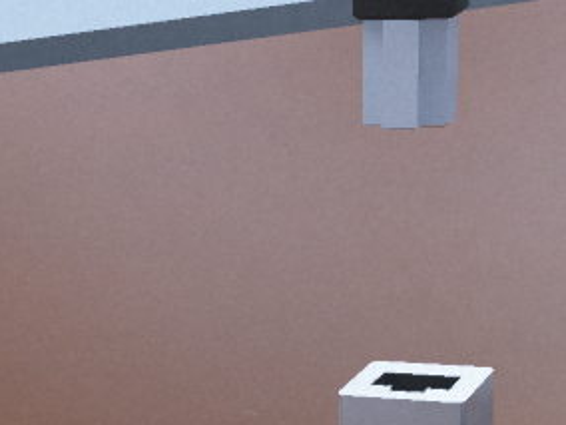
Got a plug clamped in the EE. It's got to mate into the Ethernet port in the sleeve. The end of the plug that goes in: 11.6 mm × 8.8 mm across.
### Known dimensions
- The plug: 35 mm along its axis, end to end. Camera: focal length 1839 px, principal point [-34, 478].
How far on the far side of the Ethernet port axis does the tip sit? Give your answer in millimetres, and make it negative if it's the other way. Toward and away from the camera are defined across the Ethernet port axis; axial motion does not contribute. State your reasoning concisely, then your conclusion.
Tip at [409, 122], Ethernet port at [416, 381]
Gap along the axis ≈ 39.0 mm
Pushed straight in, it lands at [411, 385]
Its miss has a component of 4.8 px towards the camera
Scale that way ≈ 1.94 px/mm
Offset = 4.8 / 1.94 = 2.5 mm
Answer: -2.5
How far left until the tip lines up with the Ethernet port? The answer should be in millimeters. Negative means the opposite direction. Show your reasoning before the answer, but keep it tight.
Tip at [409, 122], Ethernet port at [416, 381]
Gap along the axis ≈ 39.0 mm
Pushed straight in, it lands at [411, 385]
Its miss has a component of 5.3 px left
Scale that way ≈ 6.89 px/mm
Offset = 5.3 / 6.89 = 0.8 mm
Answer: -0.8
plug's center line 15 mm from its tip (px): [410, 14]
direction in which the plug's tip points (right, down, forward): [0.07, 0.93, 0.35]
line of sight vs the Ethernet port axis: 73 degrees
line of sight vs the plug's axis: 79 degrees
